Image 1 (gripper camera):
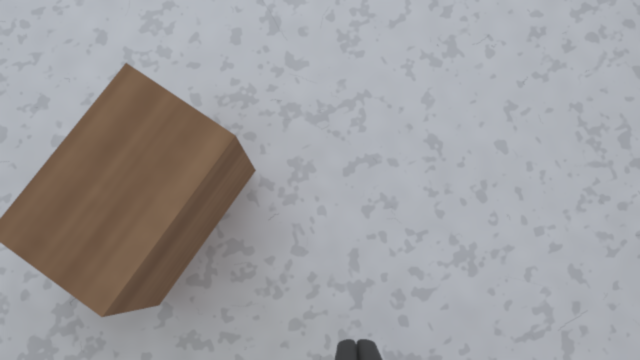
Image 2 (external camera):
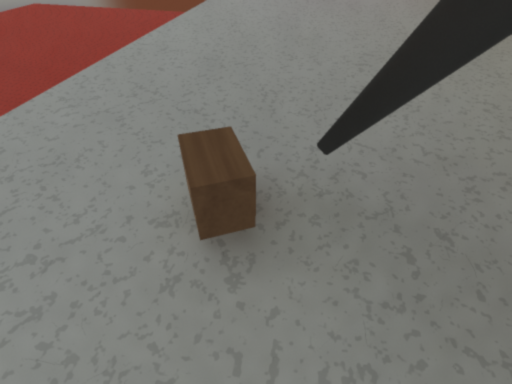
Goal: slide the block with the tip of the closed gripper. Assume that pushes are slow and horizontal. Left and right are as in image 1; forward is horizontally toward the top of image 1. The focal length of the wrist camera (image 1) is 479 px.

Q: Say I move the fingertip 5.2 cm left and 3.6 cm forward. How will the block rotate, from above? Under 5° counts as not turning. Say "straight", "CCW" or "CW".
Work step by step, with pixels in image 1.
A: The push goes from (355, 352) to (155, 208).
In image 1, it goes mostly left.
The center of mass is at (144, 196). Projected to the push's height, it's at (130, 190).
The push's line passes through the center of mass.
Pushing left, through the center of mass, slides it with almost no turn.
Answer: straight
